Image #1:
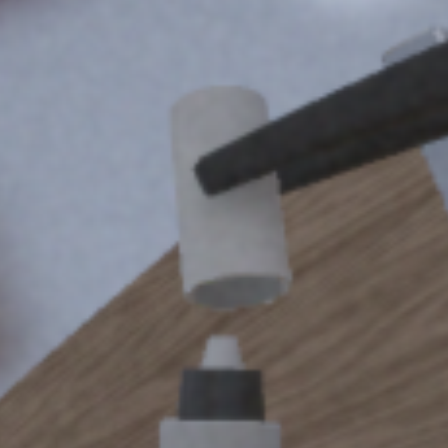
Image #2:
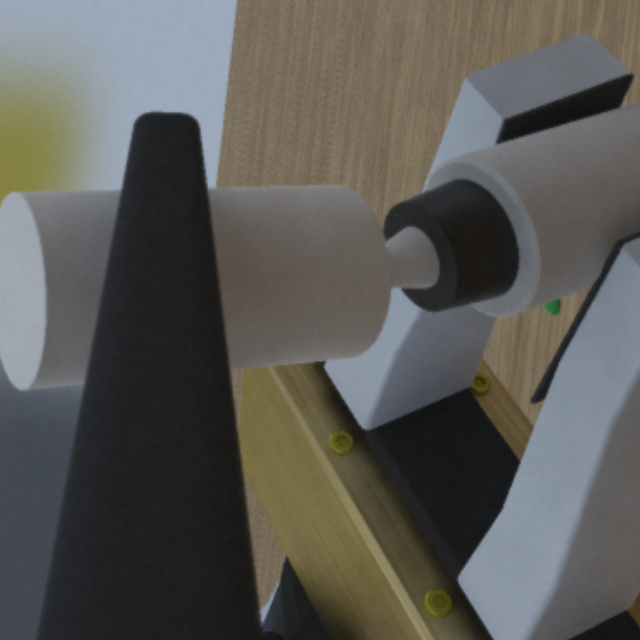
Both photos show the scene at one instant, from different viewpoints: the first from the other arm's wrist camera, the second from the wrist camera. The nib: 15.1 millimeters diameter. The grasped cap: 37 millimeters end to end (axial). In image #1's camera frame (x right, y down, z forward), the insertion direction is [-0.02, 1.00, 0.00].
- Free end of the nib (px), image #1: [223, 337]
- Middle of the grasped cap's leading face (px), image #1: [237, 292]
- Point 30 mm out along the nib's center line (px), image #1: [229, 165]
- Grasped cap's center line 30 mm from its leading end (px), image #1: [221, 142]
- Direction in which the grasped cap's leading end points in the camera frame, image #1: [0.12, 0.98, -0.18]
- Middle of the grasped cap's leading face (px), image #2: [340, 270]
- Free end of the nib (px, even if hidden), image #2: [379, 269]
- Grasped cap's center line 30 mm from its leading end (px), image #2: [82, 286]
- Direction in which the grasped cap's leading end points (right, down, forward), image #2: [0.93, -0.01, 0.38]
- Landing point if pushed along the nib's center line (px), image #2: [403, 249]
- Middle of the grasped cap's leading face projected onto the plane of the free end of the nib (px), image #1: [236, 340]
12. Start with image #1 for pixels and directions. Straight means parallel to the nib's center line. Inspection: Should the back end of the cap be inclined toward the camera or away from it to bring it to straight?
The back end should be inclined 11° toward the camera.
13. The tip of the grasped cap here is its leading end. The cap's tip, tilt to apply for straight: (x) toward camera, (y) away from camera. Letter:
y
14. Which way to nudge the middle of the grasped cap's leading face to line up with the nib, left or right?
Left
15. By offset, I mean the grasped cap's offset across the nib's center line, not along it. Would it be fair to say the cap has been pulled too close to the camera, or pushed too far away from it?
pushed
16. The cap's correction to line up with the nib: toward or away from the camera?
Toward
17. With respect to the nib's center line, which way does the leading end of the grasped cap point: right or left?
Right
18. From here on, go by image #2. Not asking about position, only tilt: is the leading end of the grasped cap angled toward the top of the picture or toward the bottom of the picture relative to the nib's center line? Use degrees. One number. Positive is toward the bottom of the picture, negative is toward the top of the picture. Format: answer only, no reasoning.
12
